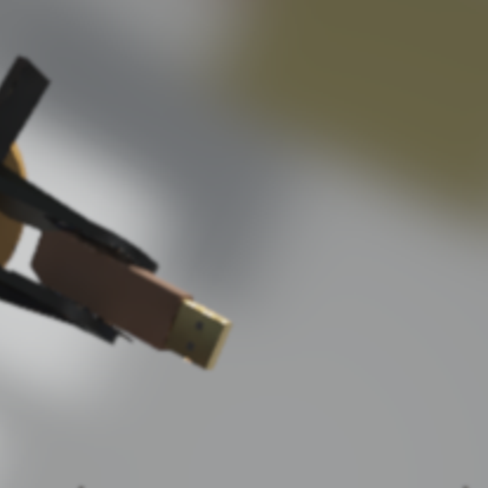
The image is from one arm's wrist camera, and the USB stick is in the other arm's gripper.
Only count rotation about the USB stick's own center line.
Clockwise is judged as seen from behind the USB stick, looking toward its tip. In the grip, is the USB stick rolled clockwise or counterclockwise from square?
Clockwise
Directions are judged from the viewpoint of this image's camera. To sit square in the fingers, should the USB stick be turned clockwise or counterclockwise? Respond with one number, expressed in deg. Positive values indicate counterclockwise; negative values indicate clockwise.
-18.5
